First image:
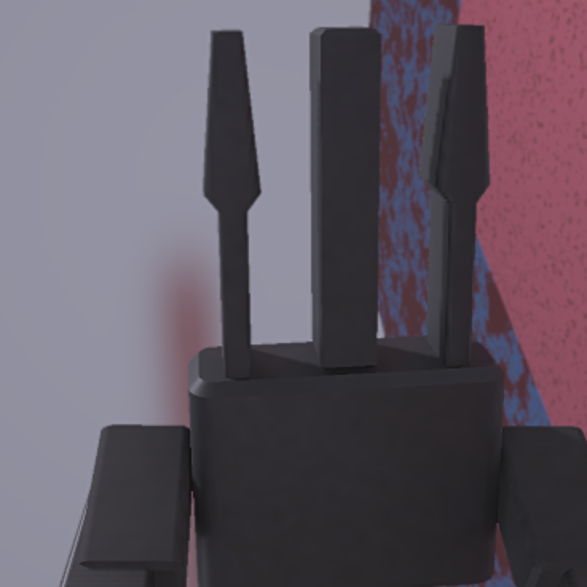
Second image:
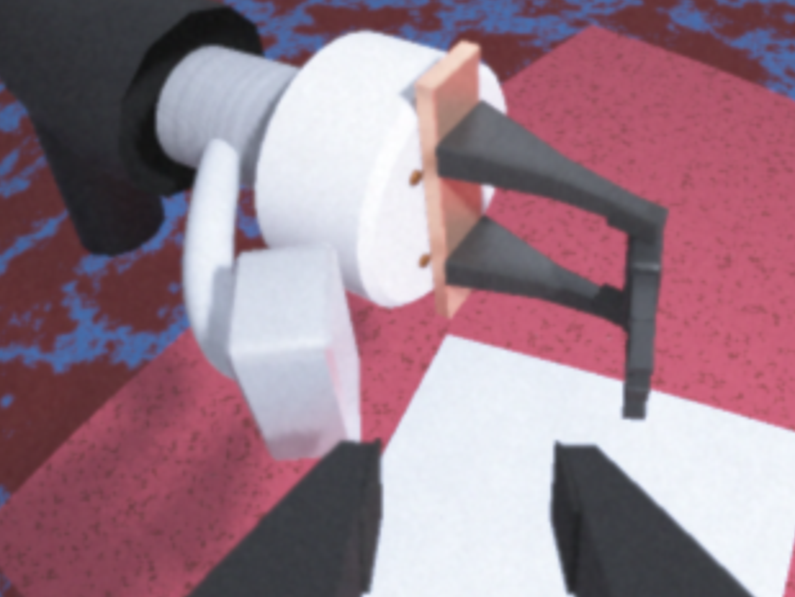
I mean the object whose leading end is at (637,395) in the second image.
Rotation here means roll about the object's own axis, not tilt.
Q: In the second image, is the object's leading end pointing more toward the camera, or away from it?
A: toward

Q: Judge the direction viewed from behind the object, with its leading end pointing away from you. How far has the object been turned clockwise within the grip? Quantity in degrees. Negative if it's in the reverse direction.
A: 4
